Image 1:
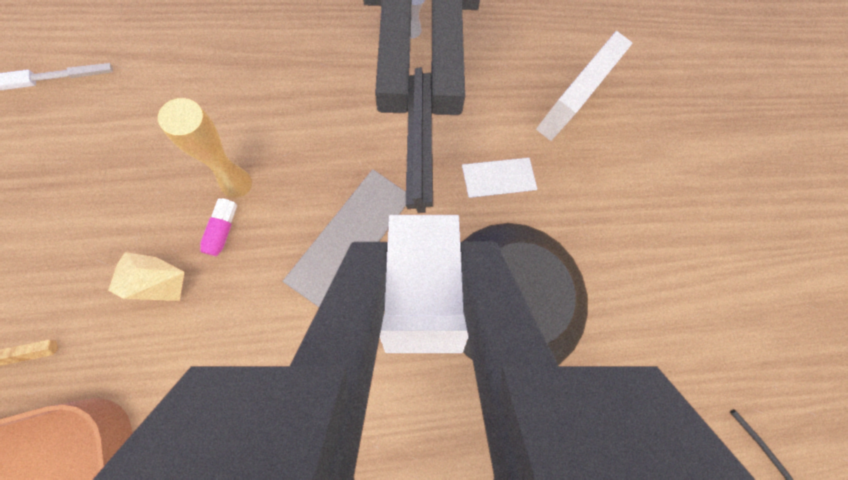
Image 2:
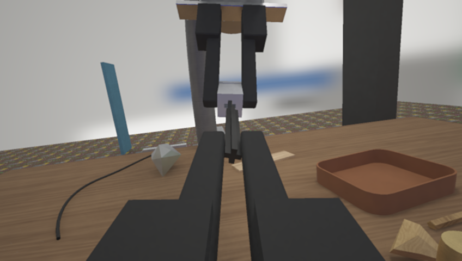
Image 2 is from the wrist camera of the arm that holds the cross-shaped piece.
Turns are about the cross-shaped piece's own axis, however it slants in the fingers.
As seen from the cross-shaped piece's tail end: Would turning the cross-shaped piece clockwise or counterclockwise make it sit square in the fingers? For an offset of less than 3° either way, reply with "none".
counterclockwise

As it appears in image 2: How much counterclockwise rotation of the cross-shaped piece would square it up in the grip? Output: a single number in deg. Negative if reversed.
+12
